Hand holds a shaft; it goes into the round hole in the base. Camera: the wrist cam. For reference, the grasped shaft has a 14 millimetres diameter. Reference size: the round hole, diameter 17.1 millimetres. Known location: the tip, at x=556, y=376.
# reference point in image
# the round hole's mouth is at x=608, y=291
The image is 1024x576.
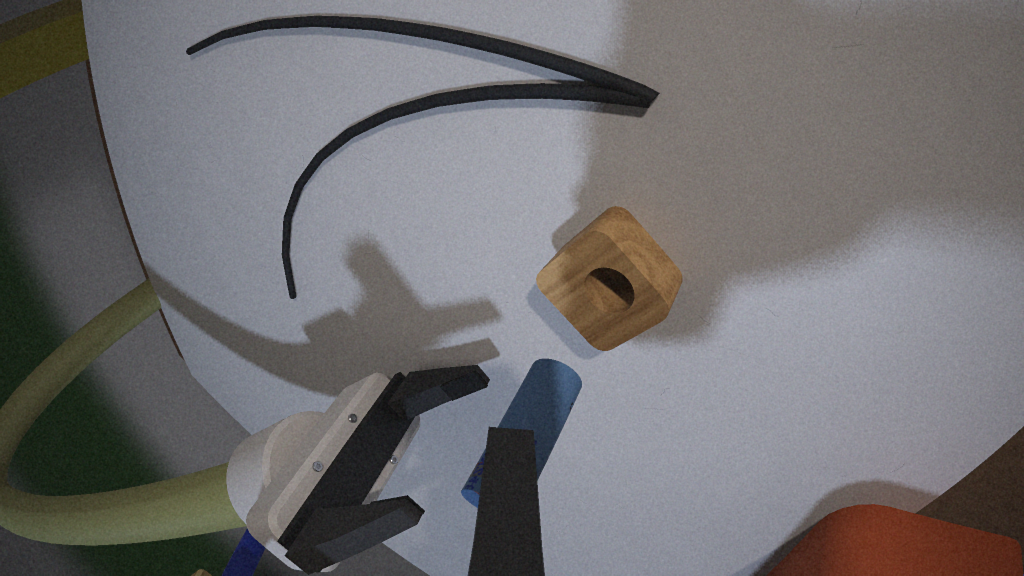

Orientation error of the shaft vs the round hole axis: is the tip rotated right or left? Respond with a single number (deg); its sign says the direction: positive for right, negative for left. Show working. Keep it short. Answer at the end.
Tip at x=556, y=376
10 mm back along its center line: x=541, y=407
If it were straight, that would be at x=538, y=402
The difference has a component of 4.7 px right
At about 4.07 px/mm, that's 4.7 / 4.07 = 1.2 mm
Its rear end leans asin(1.2 / 10) = 7° that way, so its tip points left
Answer: -7
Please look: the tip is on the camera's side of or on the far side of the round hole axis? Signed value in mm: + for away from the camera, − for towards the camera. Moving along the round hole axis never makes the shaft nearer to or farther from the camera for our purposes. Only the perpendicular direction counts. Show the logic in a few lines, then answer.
Tip at x=556, y=376, round hole at x=608, y=291
Gap along the axis ≈ 40.5 mm
Pushed straight in, it lands at x=611, y=293
Its miss has a component of 0.8 px away from the camera
Scale that way ≈ 2.47 px/mm
Offset = 0.8 / 2.47 = 0.3 mm
Answer: 0.3
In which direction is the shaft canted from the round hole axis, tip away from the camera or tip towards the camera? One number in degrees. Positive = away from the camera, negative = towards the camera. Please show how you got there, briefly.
If it were straight, the shaft would be seen about 50° from end-on
It's seen about 58° from end-on
Its rear end leans 58 - 50 = 8° away from the camera, so its tip points towards the camera
Answer: -8
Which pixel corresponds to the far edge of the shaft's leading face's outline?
x=548, y=387
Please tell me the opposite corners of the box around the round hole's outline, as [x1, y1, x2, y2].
[584, 267, 634, 313]
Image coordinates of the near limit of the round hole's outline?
x=620, y=272
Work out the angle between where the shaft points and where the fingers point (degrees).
24 degrees
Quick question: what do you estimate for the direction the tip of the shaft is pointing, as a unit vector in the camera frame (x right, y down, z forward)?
[0.43, -0.65, 0.62]
